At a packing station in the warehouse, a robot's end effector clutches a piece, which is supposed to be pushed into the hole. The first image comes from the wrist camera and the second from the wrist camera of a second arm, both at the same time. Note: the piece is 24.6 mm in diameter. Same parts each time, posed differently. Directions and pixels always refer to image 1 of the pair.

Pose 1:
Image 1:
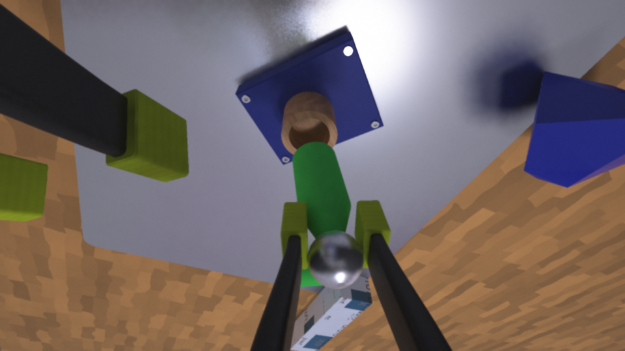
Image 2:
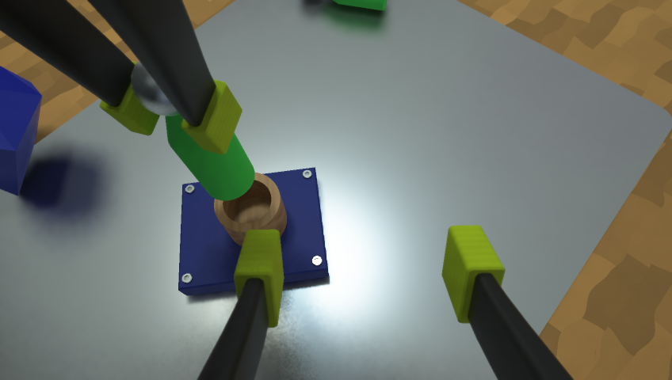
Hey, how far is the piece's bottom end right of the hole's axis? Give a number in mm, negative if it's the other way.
2.4
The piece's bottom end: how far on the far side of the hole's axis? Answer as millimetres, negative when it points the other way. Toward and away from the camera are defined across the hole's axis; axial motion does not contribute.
-0.9
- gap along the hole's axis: 25.6 mm

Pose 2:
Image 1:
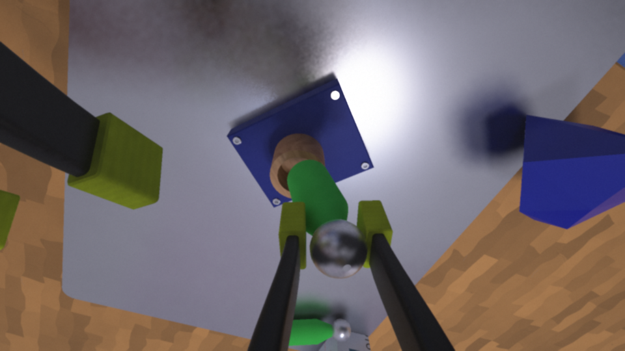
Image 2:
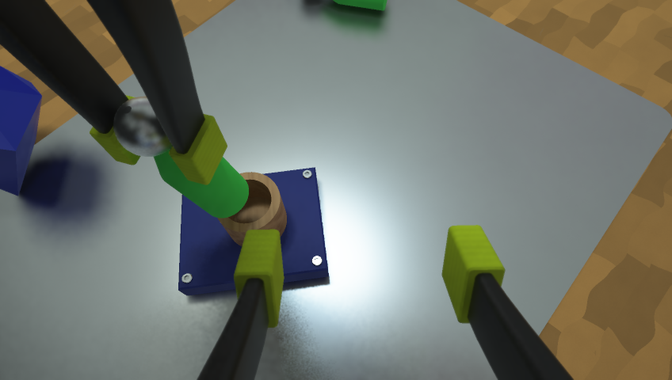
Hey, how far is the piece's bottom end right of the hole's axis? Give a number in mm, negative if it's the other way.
6.1
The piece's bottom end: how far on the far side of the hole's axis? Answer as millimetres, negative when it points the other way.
-5.2
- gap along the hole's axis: 12.4 mm

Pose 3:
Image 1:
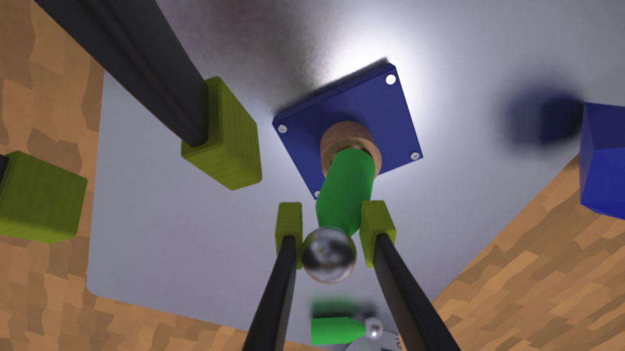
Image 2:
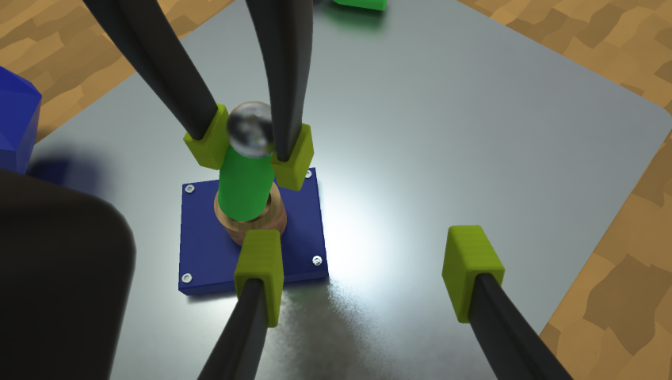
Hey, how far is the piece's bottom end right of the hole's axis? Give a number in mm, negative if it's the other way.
0.7
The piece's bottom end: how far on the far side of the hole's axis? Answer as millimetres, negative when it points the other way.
-2.5
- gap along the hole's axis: 7.0 mm

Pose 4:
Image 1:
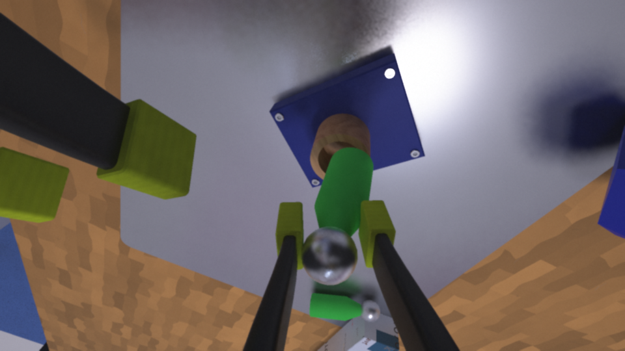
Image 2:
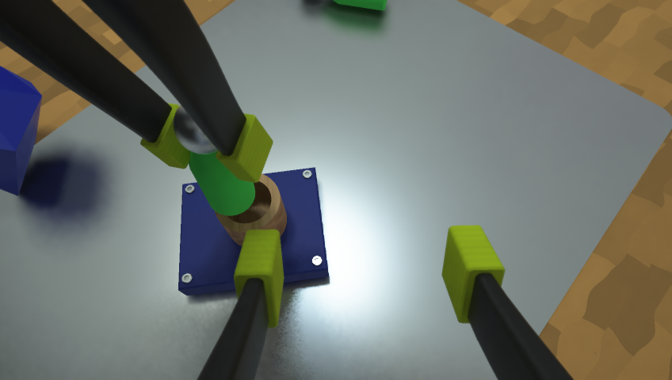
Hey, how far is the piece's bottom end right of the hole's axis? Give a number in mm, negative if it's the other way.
6.9
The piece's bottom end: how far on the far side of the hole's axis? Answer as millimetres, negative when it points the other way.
-1.2
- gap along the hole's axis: 5.8 mm

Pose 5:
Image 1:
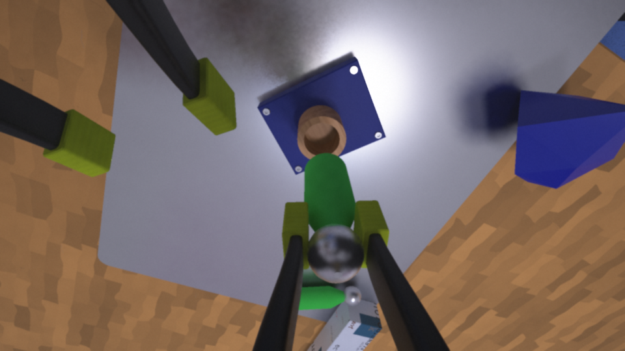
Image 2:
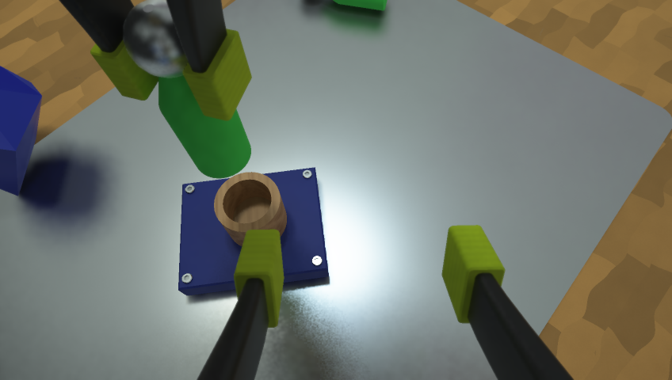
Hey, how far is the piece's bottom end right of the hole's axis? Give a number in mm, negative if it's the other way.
0.0
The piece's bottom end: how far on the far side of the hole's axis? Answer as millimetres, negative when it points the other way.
0.0
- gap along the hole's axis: 47.6 mm
